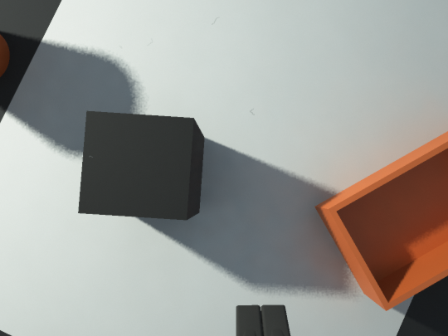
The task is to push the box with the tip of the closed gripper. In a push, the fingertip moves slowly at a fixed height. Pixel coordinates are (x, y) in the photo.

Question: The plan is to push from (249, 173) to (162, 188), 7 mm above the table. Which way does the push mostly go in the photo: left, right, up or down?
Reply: left

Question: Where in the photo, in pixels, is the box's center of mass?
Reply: (151, 169)

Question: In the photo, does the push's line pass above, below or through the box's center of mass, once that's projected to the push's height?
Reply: Below it

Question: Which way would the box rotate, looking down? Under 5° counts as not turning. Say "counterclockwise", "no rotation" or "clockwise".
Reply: clockwise
